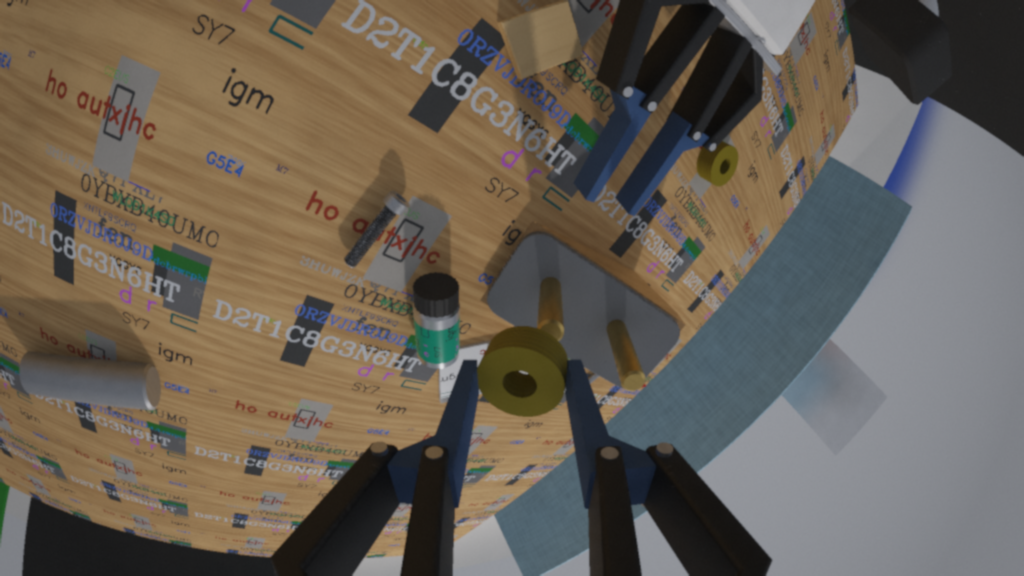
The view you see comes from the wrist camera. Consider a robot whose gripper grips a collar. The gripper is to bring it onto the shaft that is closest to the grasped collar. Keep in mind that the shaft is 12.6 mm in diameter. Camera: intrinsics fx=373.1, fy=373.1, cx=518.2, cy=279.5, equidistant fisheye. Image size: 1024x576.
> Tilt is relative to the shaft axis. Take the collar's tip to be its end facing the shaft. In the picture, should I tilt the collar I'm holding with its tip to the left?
Yes
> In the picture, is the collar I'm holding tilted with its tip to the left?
No
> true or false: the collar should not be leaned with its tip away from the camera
false
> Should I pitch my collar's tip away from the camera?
Yes.
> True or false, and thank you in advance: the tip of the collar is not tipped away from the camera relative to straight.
True
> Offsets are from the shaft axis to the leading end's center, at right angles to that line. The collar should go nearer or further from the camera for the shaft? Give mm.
Nearer, 3.2 mm.
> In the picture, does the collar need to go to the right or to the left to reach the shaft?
It needs to go to the right.
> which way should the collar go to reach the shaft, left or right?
right
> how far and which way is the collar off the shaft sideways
9.2 mm left
